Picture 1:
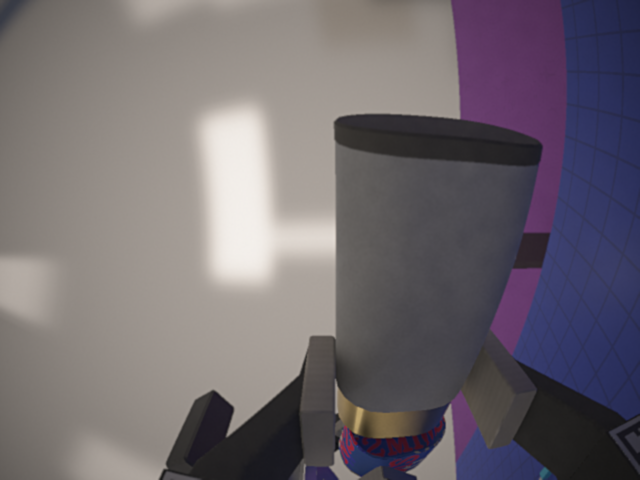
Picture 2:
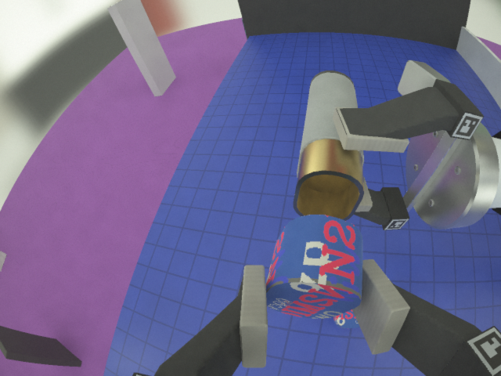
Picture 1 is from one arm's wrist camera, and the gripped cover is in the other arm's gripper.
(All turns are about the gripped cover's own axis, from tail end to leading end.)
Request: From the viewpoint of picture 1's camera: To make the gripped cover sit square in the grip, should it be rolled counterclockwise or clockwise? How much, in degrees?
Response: clockwise, 12 degrees
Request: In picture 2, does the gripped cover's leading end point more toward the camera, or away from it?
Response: away
